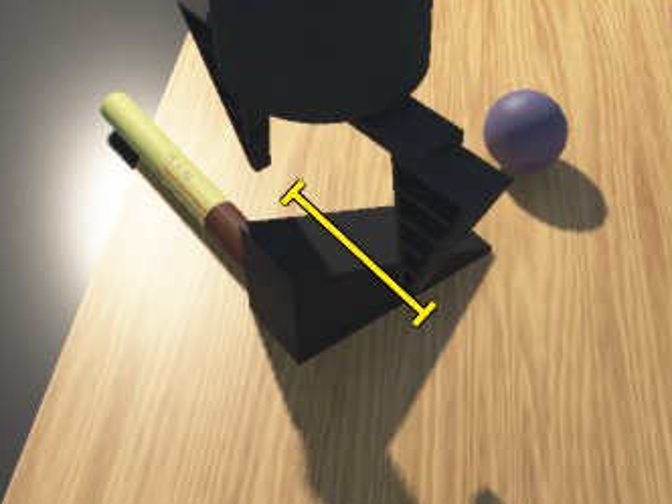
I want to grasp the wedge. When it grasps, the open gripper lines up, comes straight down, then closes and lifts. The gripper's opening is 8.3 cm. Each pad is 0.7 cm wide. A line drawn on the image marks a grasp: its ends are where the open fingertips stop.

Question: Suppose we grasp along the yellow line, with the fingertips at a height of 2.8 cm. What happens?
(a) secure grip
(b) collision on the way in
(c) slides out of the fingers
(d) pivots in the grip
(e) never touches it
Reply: a
